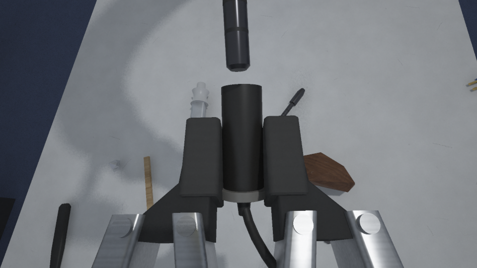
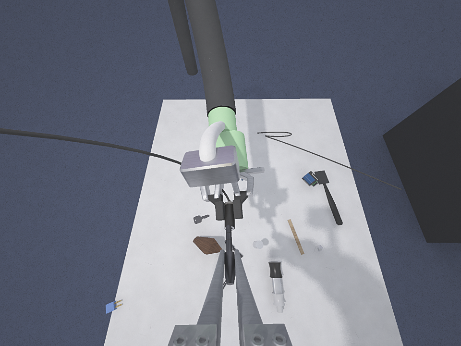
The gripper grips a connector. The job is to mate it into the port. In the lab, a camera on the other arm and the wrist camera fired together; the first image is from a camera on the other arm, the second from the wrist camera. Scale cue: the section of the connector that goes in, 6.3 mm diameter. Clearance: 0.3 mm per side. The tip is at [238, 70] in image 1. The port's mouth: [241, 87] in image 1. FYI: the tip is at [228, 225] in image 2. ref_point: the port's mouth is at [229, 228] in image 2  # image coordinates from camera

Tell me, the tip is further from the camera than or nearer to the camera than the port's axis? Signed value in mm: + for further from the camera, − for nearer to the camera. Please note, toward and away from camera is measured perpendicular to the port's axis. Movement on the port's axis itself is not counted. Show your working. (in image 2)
Image 2: tip at [228, 225], port at [229, 228]
Image 1: tip at [238, 70], port at [241, 87]
Let g be the gap along the axis, d the offset away from image 2's camera, and s the offset to the right in image 2
s ≈ -1.3 mm
In image 2 it looks -2.7 mm out along the axis: 0.9 g + 0.44 d = -2.7
In image 1 it looks 4.6 mm out along the axis: 0.99 g - 0.17 d - 0.03 s = 4.6
Solving: g = 2.6 mm, d = -11.5 mm
Answer: -11.5

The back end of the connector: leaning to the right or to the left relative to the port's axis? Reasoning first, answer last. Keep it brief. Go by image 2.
Tip at [228, 225]
50 mm back along its center line: [230, 275]
If it were straight, that would be at [228, 276]
The difference has a component of 1.5 px to the right
At about 1.08 px/mm, that's 1.5 / 1.08 = 1.4 mm
Its back end leans asin(1.4 / 50) = 2° that way, so its tip points to the left
Answer: Right
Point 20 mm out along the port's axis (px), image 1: [240, 22]
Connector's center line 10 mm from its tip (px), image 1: [236, 31]
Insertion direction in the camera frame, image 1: [0.02, 1.00, 0.02]
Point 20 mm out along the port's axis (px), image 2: [229, 245]
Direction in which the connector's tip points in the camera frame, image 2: [-0.04, -0.69, 0.73]
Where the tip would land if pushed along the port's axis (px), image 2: [228, 223]
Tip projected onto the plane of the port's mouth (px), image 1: [238, 80]
